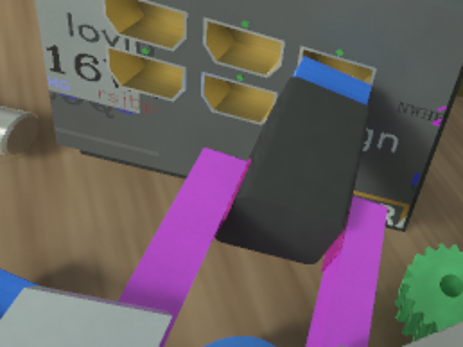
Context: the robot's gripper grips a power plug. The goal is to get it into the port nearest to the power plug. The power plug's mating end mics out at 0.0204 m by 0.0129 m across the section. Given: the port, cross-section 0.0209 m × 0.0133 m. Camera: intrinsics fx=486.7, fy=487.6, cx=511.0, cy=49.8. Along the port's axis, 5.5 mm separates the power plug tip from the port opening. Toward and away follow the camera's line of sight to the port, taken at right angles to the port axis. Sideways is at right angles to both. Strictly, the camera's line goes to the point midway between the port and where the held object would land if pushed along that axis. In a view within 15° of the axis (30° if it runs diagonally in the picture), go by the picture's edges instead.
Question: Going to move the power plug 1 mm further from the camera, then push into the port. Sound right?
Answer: No. Tilt the power plug's back end 8 degrees to the left and 2 degrees nearer to the camera, pivoting on its tip. Turn it 15 degrees anticlockwise, as seen from its back end. Then make that move, and slide it straight in.
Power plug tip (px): [329, 84]
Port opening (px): [334, 76]
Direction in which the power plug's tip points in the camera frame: [-0.08, -0.60, 0.80]
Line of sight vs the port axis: 39 degrees
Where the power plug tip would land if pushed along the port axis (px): [335, 74]
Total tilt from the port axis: 8 degrees
